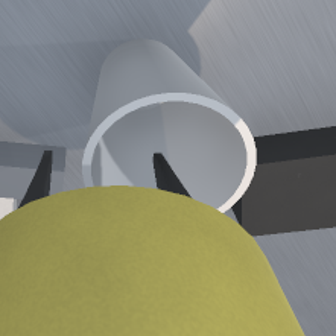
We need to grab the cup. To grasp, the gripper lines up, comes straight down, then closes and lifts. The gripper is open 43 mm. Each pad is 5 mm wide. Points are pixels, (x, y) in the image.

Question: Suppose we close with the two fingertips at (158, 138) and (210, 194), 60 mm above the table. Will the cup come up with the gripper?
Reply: Yes.
